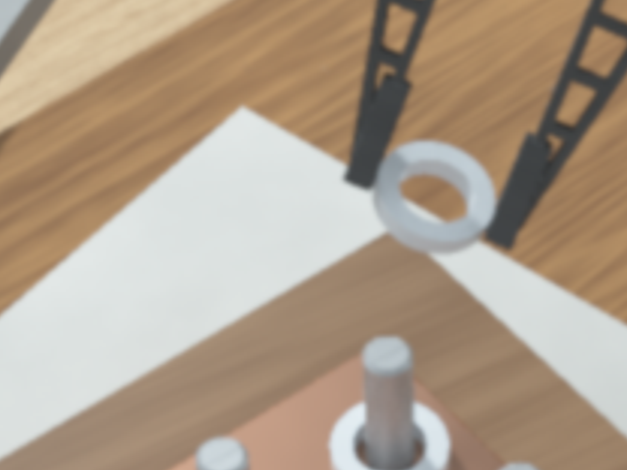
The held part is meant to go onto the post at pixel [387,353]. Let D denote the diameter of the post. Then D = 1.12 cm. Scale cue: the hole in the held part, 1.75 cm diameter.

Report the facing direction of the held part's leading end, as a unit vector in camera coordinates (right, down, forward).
[-0.29, 0.45, 0.85]
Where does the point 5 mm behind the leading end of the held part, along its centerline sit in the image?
[436, 192]
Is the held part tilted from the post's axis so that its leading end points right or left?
left
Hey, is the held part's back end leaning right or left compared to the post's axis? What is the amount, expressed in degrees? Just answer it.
right, 13.9°
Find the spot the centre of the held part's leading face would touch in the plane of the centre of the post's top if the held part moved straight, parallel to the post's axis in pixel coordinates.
[430, 222]
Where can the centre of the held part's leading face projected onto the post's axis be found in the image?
[387, 336]
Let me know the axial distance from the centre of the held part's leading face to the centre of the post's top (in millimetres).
5.7 mm
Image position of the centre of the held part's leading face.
[430, 205]
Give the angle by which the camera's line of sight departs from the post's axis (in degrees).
39.7°
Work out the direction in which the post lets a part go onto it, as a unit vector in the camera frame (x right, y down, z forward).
[-0.05, 0.56, 0.83]
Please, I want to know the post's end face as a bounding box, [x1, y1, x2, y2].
[367, 337, 408, 369]
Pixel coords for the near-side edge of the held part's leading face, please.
[429, 254]
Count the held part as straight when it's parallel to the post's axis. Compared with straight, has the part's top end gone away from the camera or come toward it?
Toward
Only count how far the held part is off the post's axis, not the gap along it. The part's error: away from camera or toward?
Away from the camera.
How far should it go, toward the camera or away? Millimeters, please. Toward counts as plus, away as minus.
+38.9 mm
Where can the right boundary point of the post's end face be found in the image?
[408, 353]
